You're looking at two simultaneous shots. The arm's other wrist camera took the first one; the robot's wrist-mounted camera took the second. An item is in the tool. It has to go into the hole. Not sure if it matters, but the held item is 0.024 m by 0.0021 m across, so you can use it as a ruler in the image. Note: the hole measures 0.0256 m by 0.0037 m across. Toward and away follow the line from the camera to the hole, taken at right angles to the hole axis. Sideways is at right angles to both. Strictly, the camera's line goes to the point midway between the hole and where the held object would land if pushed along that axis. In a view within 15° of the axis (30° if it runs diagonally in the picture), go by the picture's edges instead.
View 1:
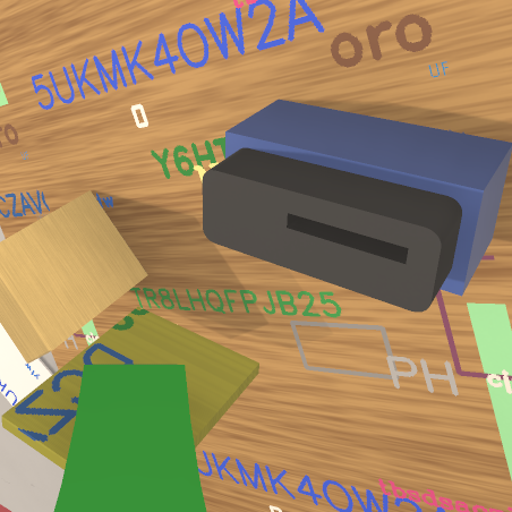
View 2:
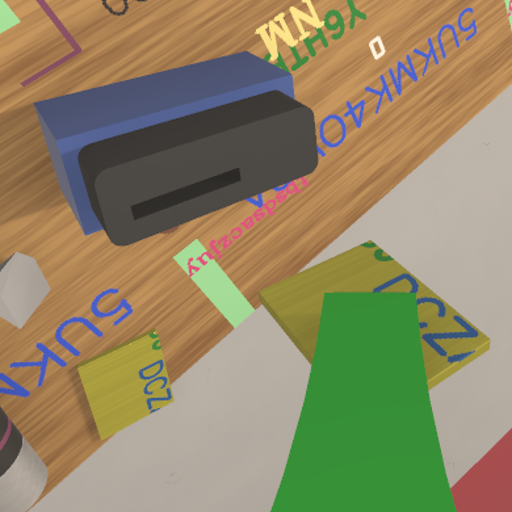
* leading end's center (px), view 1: [195, 337]
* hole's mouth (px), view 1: [343, 237]
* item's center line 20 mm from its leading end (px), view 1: [120, 409]
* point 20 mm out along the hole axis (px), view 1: [301, 284]
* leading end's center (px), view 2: [317, 268]
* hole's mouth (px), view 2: [189, 192]
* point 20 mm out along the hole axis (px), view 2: [224, 231]
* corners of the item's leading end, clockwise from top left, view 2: [257, 290], [370, 239], [370, 248], [258, 300]
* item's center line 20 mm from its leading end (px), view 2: [383, 333]
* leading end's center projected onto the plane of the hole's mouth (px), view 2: [222, 178]
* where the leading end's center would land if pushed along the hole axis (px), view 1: [306, 228]
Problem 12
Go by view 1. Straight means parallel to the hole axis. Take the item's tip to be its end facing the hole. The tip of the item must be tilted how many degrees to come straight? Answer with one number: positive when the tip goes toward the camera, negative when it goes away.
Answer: +2°
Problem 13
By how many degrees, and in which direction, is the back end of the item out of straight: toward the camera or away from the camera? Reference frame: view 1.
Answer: 2°, toward the camera
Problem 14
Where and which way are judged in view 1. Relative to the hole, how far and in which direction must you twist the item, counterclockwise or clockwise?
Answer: Twist it 2° counterclockwise.
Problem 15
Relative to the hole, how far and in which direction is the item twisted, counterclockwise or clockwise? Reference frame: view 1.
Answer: It's twisted 2° clockwise.
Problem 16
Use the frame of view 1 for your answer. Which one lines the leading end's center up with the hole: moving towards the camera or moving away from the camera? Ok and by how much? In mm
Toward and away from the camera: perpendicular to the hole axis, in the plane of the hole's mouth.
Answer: 4.7 mm towards
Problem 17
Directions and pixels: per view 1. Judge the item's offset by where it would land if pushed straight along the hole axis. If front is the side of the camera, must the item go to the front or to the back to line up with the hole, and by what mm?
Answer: To the front, 4.7 mm.
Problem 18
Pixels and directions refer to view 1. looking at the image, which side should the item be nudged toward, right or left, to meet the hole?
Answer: right
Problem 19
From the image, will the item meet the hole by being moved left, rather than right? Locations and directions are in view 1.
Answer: No
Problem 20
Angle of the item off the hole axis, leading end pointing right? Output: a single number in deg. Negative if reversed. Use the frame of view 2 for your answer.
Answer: 1
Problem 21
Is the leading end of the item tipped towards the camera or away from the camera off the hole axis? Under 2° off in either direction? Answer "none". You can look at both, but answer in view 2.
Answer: none
